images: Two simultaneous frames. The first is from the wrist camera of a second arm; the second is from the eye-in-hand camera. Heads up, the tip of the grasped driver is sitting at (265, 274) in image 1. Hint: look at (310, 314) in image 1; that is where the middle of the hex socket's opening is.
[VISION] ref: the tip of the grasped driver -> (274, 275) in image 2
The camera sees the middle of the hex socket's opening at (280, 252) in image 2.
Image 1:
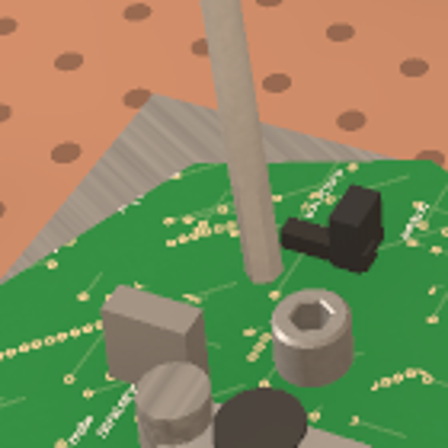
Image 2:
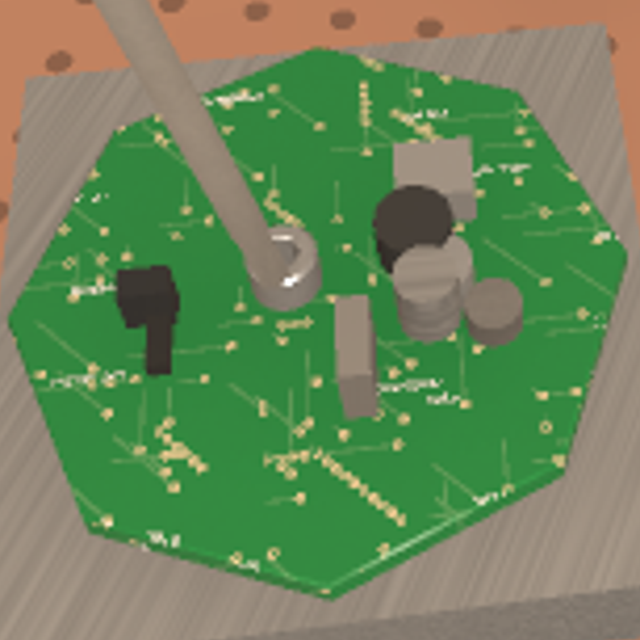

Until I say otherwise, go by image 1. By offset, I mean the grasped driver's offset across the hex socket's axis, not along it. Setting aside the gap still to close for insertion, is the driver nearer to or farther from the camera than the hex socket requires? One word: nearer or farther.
farther

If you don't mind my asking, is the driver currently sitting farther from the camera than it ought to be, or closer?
farther

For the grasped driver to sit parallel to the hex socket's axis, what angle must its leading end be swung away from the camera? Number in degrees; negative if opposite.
+8.1

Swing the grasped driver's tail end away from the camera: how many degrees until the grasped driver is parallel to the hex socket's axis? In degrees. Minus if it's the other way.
-8.1

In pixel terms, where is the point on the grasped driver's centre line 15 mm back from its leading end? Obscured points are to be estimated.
(241, 127)

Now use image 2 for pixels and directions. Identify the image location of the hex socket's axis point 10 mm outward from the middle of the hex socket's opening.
(265, 194)

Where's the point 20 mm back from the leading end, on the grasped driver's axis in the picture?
(220, 178)

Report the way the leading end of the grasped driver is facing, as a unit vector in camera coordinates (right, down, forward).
[0.06, 0.55, 0.83]

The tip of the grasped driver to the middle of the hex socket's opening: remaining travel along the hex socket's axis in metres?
0.0030 m

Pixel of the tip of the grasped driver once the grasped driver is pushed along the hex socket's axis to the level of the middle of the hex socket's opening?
(278, 291)

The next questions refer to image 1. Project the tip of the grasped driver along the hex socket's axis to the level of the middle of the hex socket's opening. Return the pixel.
(267, 300)
